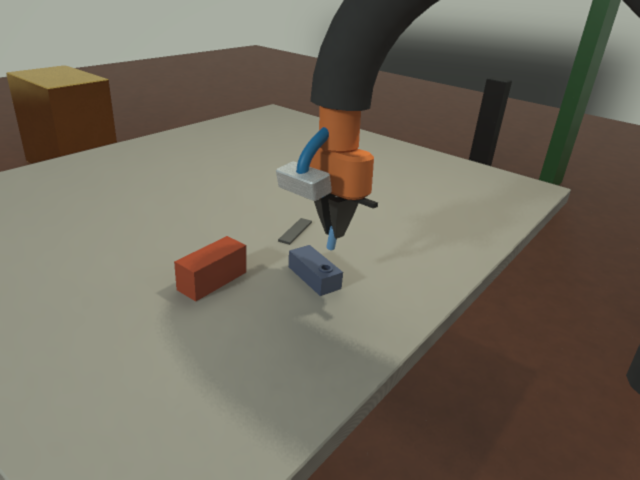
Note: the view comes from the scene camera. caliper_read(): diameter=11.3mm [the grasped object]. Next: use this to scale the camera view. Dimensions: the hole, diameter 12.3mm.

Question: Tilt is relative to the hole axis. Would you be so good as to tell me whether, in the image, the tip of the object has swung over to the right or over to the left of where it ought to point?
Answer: It has swung 5° over to the left.
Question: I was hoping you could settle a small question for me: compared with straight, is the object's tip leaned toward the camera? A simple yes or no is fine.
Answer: No
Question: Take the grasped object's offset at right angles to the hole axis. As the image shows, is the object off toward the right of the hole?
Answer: Yes
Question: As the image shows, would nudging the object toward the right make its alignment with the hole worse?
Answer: Yes
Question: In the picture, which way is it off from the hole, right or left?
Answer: right
